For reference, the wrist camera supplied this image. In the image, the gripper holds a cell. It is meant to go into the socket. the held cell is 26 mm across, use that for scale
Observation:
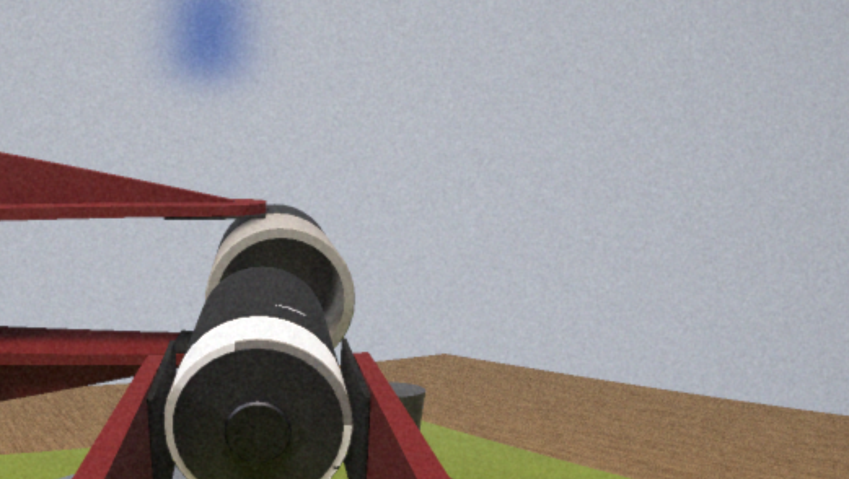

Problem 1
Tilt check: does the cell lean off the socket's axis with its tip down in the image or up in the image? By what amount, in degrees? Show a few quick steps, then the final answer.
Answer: Tip at [262, 328]
50 mm back along its center line: [257, 429]
If it were straight, that would be at [265, 429]
The difference has a component of 0.5 px down in the image
At about 6.62 px/mm, that's 0.5 / 6.62 = 0.1 mm
Its back end leans asin(0.1 / 50) = 0° that way
Final answer: 0°
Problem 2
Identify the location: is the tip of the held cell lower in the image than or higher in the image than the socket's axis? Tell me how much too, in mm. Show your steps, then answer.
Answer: Tip at [262, 328], socket at [280, 301]
Gap along the axis ≈ 8.1 mm
Pushed straight in, it lands at [261, 317]
Its miss has a component of 16.2 px down in the image
Scale that way ≈ 4.45 px/mm
Offset = 16.2 / 4.45 = 3.6 mm
Final answer: Lower, 3.6 mm
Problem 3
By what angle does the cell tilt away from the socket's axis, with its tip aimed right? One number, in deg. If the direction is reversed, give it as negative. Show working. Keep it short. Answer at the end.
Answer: Tip at [262, 328]
50 mm back along its center line: [257, 429]
If it were straight, that would be at [265, 429]
The difference has a component of 7.9 px left
At about 7.37 px/mm, that's 7.9 / 7.37 = 1.1 mm
Its back end leans asin(1.1 / 50) = 1° that way, so its tip points right
Final answer: 1
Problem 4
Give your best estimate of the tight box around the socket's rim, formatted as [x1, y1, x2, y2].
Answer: [216, 238, 343, 361]
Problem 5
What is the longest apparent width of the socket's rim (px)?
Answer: 128 px
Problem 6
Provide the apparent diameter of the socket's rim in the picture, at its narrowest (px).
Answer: 123 px
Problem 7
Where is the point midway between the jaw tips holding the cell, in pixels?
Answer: [258, 393]
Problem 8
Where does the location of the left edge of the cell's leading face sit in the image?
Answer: [199, 327]
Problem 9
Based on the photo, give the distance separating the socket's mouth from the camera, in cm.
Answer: 14.7 cm
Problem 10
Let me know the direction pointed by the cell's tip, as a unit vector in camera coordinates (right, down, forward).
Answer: [0.02, -0.18, 0.98]
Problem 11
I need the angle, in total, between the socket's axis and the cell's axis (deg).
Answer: 1°
